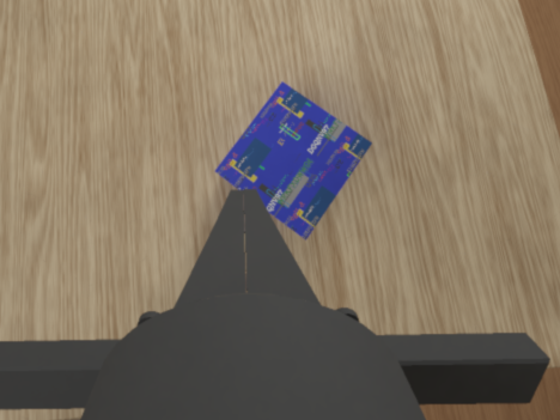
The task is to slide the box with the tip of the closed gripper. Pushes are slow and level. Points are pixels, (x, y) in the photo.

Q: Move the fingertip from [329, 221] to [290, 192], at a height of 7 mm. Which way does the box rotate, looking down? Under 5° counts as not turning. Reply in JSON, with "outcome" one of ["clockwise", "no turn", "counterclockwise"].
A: {"outcome": "clockwise"}

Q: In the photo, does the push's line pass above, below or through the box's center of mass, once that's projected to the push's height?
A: Below it

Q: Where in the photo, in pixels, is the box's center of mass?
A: [286, 162]

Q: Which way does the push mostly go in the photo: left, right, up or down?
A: left
